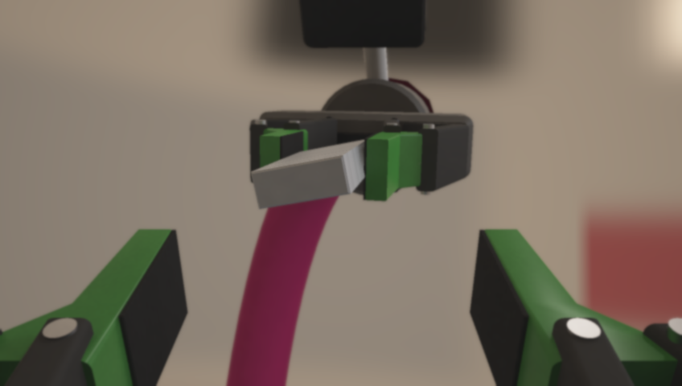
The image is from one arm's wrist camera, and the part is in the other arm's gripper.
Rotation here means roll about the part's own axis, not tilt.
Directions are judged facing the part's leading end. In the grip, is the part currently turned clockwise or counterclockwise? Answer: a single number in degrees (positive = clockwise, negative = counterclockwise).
-12
